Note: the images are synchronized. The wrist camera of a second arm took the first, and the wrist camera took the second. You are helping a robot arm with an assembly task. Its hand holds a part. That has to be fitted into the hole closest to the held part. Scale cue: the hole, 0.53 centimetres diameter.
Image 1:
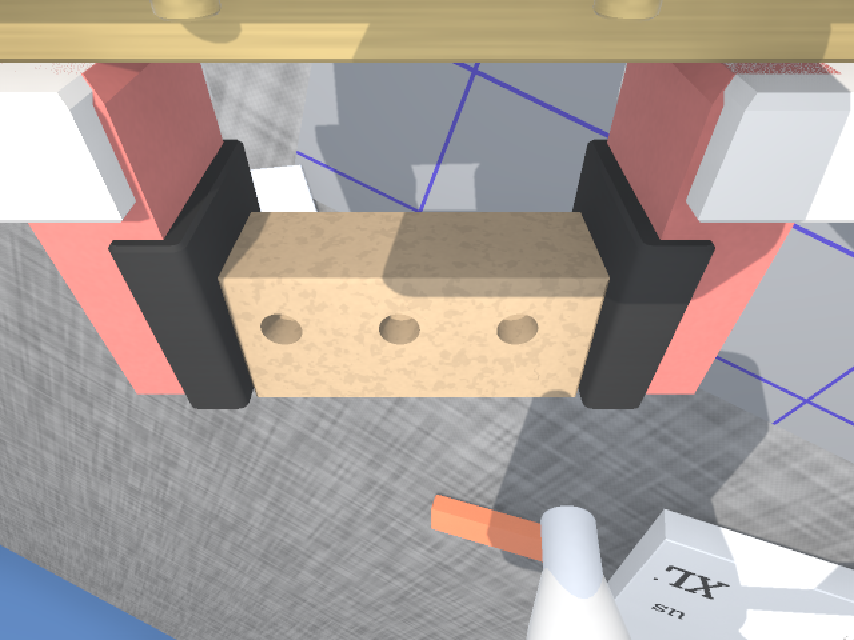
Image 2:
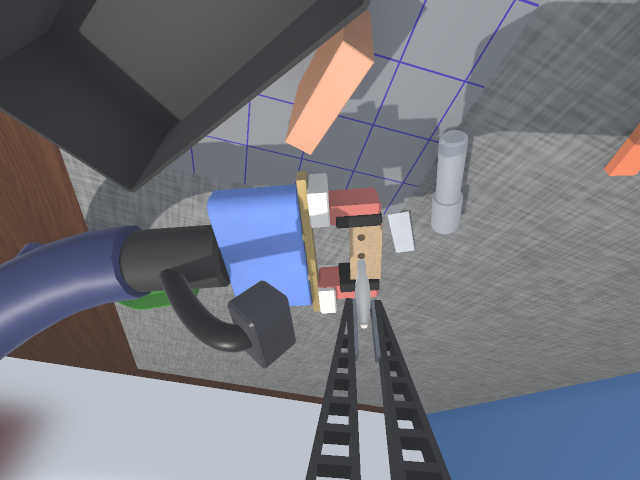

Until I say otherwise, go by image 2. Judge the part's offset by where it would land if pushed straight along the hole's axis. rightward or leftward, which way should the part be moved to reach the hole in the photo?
rightward
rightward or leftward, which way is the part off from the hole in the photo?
leftward
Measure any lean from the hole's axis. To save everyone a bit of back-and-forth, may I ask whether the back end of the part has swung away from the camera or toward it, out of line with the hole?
Away
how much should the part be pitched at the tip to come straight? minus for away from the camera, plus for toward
-6.6°
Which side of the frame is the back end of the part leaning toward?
Left
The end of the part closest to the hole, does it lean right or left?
It leans right.
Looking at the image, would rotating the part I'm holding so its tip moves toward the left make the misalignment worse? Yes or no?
No
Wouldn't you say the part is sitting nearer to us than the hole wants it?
Yes
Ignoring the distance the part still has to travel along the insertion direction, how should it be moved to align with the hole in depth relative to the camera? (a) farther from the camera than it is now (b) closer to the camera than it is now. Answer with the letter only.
a
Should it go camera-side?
No.
